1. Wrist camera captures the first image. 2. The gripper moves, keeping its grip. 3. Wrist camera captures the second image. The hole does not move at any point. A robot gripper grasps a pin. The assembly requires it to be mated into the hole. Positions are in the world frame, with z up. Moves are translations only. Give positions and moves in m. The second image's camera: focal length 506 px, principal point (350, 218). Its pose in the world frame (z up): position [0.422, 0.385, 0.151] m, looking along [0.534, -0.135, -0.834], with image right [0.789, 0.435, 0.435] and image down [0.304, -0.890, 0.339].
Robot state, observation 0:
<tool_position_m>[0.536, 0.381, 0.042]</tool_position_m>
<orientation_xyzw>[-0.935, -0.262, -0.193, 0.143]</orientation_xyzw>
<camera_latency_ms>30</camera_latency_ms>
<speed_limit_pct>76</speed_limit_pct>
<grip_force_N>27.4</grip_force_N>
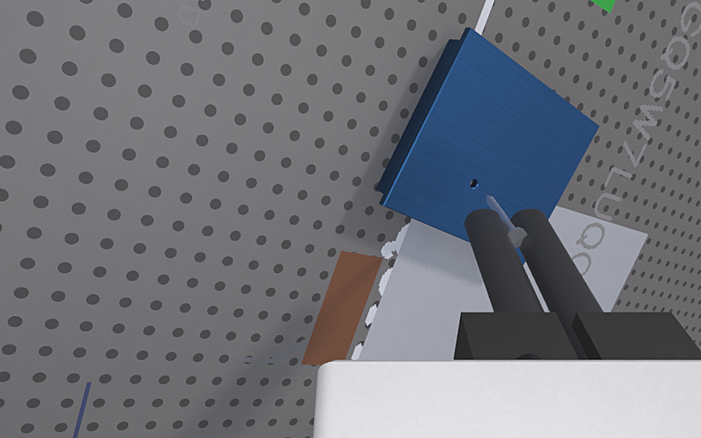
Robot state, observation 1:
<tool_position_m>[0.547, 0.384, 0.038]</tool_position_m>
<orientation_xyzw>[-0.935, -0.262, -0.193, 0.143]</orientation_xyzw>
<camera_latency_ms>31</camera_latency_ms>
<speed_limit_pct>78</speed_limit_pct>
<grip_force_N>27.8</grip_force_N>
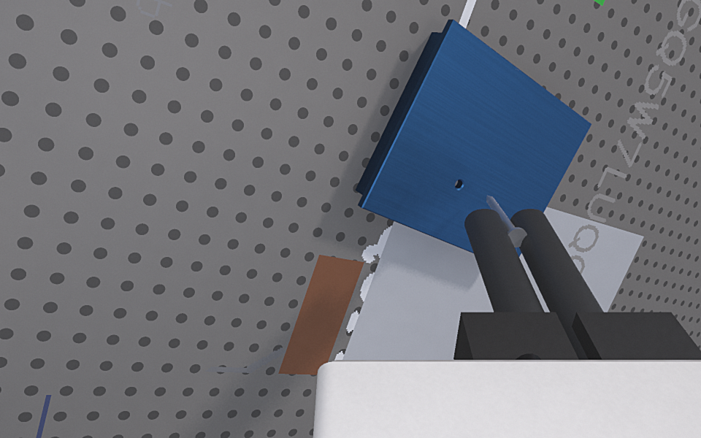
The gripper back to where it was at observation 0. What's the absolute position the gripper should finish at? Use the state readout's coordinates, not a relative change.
[0.536, 0.381, 0.042]
